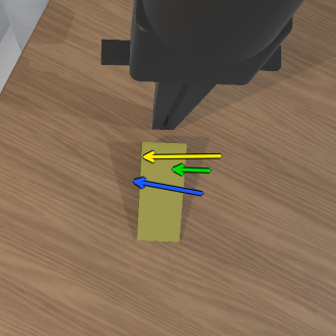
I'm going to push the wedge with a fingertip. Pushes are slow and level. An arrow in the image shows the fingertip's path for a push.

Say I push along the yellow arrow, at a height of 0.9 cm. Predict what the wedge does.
It slides, and turns counterclockwise by about 45° (seen from above).
